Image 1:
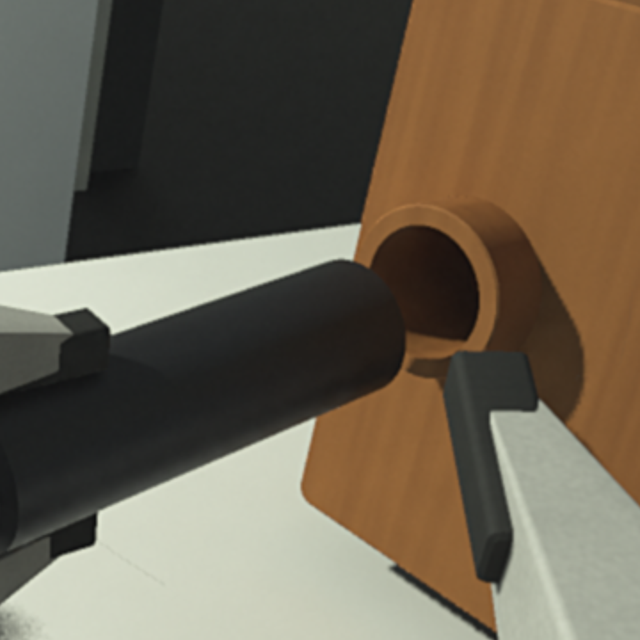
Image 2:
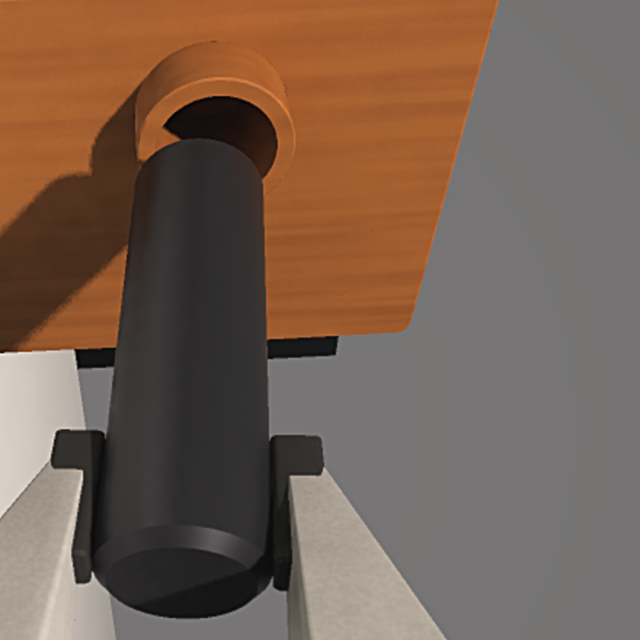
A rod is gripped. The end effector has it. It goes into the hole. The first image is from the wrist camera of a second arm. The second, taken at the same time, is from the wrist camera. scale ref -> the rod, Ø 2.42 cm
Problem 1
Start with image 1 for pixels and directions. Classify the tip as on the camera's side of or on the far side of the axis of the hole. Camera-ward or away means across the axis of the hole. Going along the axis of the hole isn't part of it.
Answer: far side

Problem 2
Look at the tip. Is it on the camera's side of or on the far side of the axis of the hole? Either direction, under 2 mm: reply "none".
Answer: far side

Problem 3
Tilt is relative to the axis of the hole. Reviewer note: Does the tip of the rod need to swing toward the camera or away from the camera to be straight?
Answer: The tip needs to swing 3° away from the camera.

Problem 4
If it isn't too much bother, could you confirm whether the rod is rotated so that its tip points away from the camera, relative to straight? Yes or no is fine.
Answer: No

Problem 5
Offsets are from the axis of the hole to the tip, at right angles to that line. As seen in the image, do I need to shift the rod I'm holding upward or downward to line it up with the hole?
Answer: upward

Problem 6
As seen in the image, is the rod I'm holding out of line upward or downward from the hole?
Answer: downward

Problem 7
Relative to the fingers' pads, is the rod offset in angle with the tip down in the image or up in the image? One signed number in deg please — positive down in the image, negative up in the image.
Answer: 0

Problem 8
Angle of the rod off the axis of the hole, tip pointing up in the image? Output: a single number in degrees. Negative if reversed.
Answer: +4

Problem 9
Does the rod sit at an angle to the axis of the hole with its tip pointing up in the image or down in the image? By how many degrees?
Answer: 4° up
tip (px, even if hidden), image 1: [359, 323]
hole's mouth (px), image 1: [421, 292]
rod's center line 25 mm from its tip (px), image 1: [257, 362]
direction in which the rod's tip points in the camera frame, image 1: [0.79, -0.26, 0.56]
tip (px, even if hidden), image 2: [199, 187]
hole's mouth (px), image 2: [216, 151]
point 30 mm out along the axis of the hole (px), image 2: [229, 252]
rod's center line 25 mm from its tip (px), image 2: [194, 279]
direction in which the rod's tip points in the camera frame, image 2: [0.05, -0.79, 0.60]
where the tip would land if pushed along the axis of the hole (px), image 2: [194, 144]
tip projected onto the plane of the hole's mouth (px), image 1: [407, 310]

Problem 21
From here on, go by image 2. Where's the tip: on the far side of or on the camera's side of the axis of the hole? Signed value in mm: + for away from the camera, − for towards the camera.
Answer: -2.3
